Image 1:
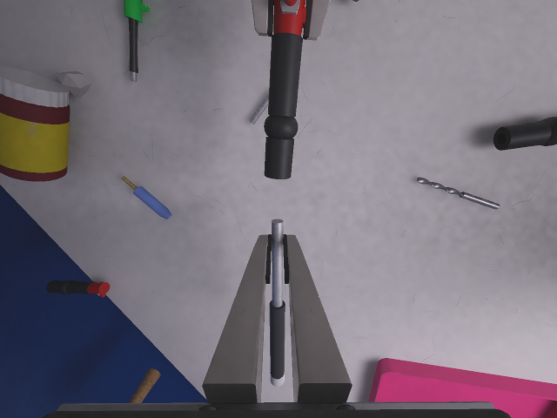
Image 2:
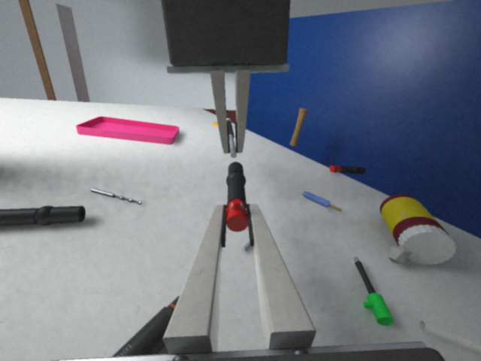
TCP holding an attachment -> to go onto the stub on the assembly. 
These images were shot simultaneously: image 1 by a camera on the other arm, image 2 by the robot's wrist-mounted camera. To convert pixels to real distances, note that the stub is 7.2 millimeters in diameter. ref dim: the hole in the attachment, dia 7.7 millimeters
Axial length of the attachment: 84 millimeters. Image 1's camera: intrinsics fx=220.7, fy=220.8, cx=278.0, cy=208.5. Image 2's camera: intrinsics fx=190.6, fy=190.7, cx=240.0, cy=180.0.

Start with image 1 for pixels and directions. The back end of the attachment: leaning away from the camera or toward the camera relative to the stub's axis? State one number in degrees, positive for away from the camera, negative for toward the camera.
-4.1

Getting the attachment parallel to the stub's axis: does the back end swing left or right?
Left

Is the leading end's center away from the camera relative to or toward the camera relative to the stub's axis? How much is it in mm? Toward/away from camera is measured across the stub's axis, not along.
Away, 2.3 mm

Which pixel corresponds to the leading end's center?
x=277, y=176

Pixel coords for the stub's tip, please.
x=277, y=221

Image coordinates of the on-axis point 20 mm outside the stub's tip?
x=277, y=188

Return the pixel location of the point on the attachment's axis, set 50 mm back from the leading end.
x=284, y=75

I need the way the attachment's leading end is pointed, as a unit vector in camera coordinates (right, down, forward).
[-0.07, 0.92, 0.39]

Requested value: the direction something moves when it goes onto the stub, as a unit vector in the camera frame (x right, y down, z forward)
[0.00, 0.95, 0.32]

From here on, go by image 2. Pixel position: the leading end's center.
x=235, y=168

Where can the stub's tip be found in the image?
x=233, y=155

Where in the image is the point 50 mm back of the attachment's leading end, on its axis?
x=236, y=195

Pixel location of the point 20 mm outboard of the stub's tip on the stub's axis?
x=235, y=163

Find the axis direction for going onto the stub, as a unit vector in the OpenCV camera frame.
[-0.10, -0.54, 0.83]

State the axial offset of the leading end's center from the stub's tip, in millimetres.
26.9 mm

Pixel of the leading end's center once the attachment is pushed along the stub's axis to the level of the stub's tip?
x=233, y=157

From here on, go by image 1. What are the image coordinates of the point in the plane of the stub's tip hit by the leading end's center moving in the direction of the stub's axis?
x=277, y=219

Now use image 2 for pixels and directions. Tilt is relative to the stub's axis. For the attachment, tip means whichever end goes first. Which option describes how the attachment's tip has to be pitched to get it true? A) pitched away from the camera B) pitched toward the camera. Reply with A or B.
B

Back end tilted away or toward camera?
toward

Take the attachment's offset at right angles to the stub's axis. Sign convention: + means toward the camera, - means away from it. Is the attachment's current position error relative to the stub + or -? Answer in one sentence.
The error is -.

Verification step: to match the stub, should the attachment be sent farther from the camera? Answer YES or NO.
NO
